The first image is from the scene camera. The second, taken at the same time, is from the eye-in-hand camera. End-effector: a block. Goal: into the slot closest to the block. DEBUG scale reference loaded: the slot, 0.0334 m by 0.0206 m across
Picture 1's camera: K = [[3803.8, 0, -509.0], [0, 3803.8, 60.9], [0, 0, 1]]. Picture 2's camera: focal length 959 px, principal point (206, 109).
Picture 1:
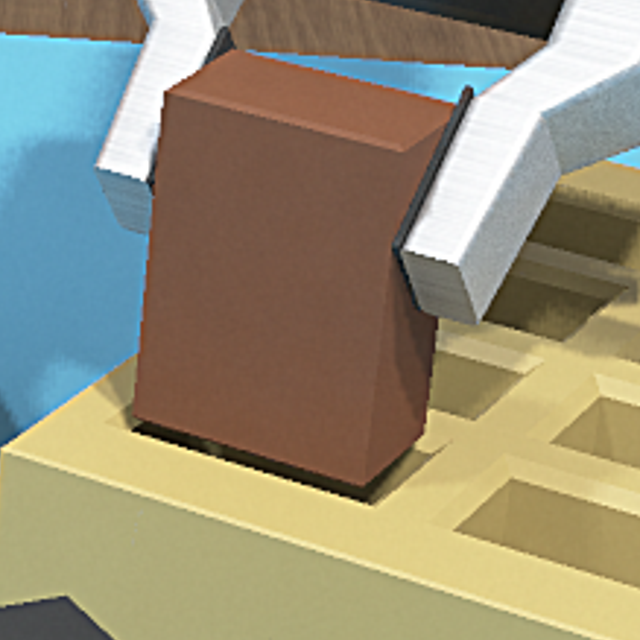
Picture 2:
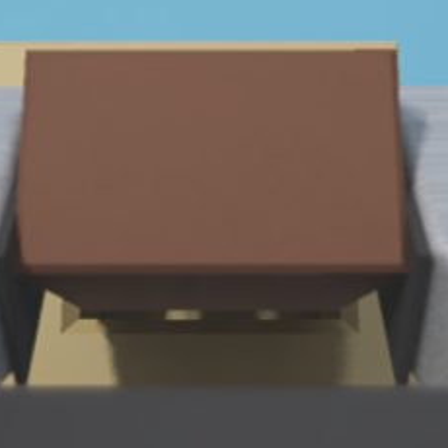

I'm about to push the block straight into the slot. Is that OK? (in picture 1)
Yes. It's lined up and straight, so push it straight in.
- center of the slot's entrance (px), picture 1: (278, 431)
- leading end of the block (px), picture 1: (277, 429)
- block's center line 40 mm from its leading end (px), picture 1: (309, 139)
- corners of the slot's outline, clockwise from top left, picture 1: (124, 422), (195, 369), (433, 439), (367, 496)
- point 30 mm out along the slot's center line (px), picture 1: (302, 215)
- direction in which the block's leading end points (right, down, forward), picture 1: [-0.03, 0.94, 0.35]
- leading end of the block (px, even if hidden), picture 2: (211, 235)
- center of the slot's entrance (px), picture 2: (209, 236)
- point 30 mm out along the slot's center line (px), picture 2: (209, 193)
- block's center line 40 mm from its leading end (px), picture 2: (210, 170)
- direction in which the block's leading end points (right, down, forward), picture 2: [0.01, 0.27, 0.96]
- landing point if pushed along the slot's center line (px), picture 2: (211, 235)
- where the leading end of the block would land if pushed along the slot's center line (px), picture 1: (277, 430)
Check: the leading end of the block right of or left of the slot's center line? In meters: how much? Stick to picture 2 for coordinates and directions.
right, 0.0002 m
